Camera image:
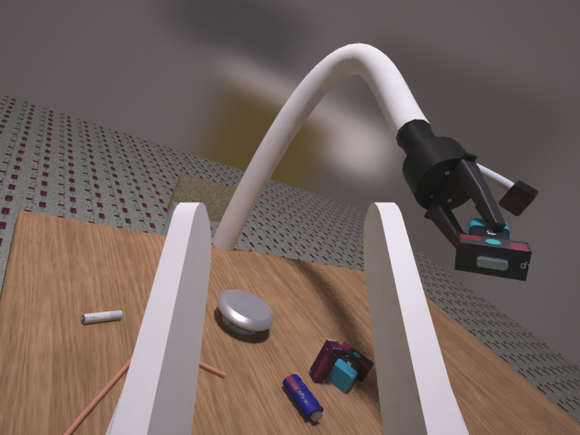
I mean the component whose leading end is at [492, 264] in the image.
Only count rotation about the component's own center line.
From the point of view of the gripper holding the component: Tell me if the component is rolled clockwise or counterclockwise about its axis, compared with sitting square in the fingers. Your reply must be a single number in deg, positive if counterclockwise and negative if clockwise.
-23
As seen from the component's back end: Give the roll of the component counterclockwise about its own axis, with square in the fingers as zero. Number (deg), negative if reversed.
-23
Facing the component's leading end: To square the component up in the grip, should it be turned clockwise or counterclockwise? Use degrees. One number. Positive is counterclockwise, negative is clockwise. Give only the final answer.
-23
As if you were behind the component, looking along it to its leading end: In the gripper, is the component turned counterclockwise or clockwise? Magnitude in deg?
23 degrees clockwise
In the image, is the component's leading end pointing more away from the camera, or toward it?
Toward
